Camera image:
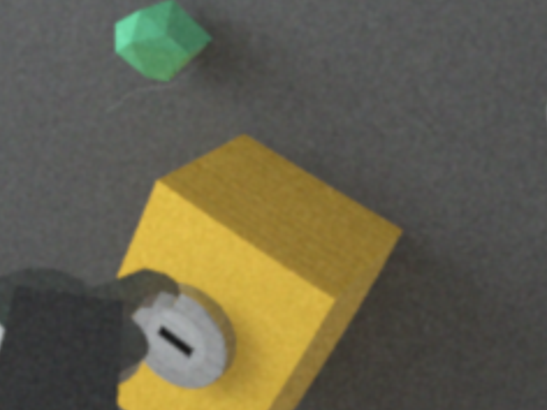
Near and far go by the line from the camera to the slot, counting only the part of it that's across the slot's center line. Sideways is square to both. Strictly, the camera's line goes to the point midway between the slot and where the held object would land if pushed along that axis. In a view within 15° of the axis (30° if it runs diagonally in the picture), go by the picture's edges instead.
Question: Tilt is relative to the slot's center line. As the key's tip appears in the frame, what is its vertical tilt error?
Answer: Tip tilted down
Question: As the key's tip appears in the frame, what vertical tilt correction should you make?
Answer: Tip tilted up
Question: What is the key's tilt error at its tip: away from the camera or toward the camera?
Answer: The tip is off by 12° away from the camera.
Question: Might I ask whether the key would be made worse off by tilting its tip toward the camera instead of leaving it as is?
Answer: No
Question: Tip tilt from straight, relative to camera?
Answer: 12° away from the camera.
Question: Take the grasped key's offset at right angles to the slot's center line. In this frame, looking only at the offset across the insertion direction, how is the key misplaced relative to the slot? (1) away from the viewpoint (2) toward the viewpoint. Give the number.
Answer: 2
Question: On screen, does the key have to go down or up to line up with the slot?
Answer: Down
